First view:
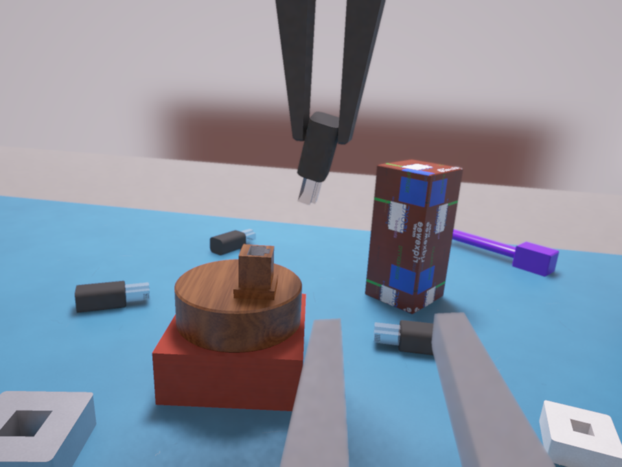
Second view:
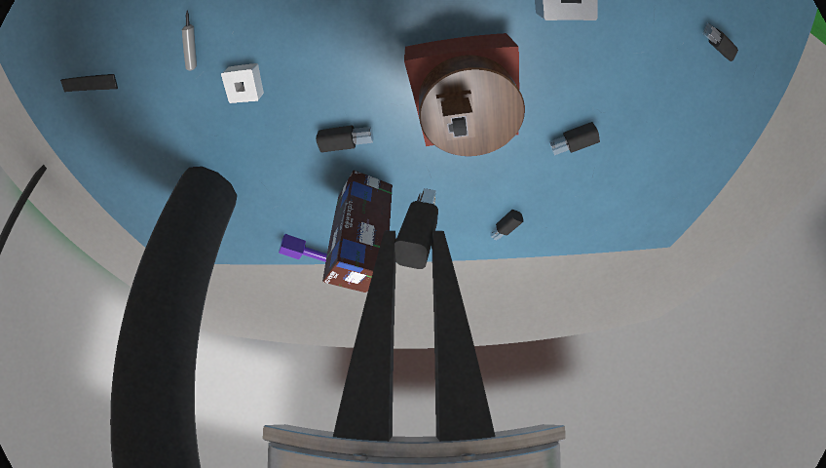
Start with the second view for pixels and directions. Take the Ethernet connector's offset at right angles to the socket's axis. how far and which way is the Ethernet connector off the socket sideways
20.2 mm left

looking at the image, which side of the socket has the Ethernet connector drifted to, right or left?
left

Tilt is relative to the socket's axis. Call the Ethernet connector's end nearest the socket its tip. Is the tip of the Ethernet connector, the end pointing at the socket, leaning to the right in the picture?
Yes

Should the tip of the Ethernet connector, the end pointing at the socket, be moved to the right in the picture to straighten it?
No

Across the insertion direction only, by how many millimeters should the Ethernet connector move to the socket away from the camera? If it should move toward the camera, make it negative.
-32.0 mm

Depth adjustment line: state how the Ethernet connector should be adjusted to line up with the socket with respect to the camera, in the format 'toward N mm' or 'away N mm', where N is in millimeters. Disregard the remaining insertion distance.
toward 32.0 mm

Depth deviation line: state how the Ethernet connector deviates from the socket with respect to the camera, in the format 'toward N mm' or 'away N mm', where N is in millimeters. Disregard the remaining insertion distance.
away 32.0 mm

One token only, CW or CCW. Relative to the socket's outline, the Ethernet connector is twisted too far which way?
CW

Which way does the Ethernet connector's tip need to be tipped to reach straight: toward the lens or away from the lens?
Toward the lens, by 13.9°.

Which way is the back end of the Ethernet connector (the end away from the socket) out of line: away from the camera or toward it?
Toward it

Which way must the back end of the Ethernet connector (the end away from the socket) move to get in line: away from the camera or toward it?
Away from the camera
